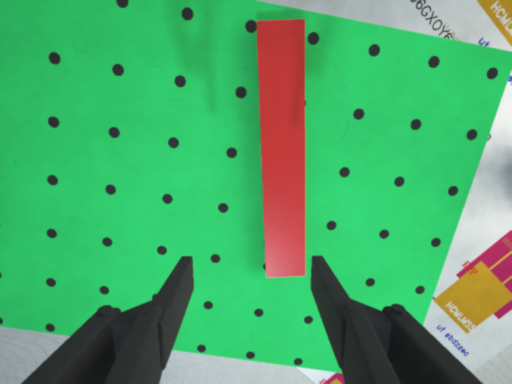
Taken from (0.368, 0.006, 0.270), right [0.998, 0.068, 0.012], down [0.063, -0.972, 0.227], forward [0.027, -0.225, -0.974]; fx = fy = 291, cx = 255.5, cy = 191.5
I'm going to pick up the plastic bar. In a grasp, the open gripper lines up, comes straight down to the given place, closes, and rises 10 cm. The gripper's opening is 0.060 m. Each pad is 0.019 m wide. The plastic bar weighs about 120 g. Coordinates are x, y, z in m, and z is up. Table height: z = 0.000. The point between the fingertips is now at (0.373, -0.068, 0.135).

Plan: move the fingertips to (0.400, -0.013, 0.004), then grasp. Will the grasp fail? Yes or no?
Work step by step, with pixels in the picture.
Open fingertips: (252, 148) and (318, 148)
Their height above the table: 0.004 m
Way in: clear.
The fingers overlap it by 0.012 m from their tips.
Width at the pads: 0.038 m
Once gripped, the pads press on it head-on.
Weight: about 120 g
Center of mass: (282, 160), 0.011 m horizontally from the middle of where it's gripped
The pads can hold that.
Answer: No

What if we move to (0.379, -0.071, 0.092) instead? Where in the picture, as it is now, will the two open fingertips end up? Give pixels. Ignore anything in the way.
(216, 245) and (307, 245)

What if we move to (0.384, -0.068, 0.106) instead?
(221, 250) and (319, 250)

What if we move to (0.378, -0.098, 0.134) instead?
(202, 323) and (314, 322)

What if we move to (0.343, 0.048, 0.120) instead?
(140, 26) and (269, 27)
